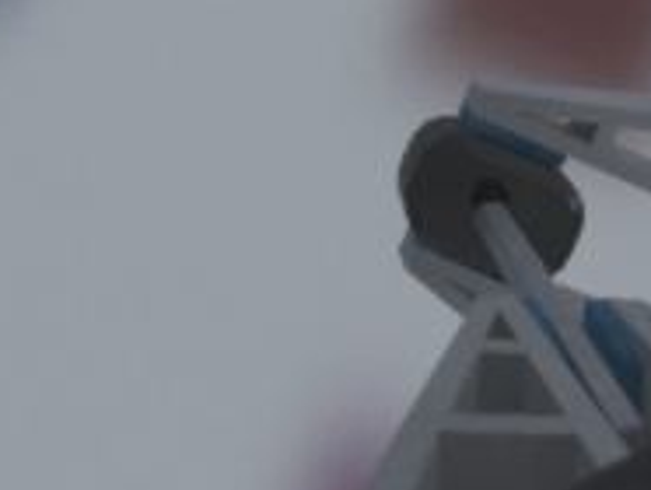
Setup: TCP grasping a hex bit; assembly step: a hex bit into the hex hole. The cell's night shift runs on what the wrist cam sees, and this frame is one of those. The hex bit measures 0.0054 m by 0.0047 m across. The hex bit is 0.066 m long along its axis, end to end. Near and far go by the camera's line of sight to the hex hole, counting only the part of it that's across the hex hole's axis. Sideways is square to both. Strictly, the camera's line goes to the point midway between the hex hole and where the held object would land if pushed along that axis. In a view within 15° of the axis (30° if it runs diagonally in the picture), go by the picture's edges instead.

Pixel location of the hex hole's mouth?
(489, 196)

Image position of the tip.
(491, 217)

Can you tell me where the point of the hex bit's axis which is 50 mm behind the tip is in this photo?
(585, 372)

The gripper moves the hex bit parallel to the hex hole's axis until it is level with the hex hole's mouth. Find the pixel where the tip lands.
(481, 198)

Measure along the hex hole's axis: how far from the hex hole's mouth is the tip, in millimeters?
10 mm

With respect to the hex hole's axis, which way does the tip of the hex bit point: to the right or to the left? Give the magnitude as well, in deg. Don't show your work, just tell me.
Left, 1.5°

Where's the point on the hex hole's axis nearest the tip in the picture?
(500, 215)

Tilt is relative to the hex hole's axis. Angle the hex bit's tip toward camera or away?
away

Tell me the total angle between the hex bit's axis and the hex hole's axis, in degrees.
2.7°
